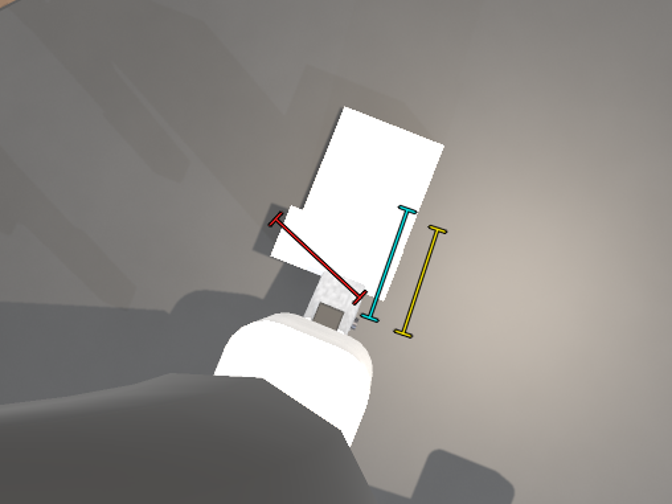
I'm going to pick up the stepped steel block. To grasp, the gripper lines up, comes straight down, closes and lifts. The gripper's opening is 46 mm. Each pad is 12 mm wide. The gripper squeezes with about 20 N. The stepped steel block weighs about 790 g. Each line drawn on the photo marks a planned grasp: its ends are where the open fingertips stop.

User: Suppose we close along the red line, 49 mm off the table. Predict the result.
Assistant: A finger hits the stepped steel block on the way in.
